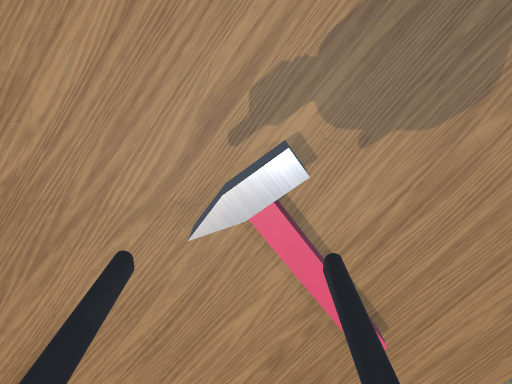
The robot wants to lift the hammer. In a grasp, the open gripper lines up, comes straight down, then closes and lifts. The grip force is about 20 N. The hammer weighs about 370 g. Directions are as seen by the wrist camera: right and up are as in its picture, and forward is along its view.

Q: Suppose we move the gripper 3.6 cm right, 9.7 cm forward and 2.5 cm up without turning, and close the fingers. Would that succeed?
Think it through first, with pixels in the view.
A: Open fingertips: (236, 196) and (344, 197)
Their height above the table: 0.7 cm
Way in: a finger hits the hammer at (229, 199).
Answer: No
